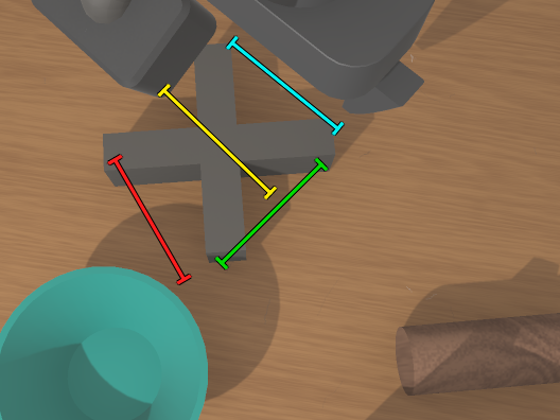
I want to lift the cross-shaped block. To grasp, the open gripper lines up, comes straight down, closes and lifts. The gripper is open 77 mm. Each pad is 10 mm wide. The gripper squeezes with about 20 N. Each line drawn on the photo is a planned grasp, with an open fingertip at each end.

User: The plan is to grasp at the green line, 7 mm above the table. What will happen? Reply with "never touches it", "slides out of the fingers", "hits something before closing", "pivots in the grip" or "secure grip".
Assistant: hits something before closing
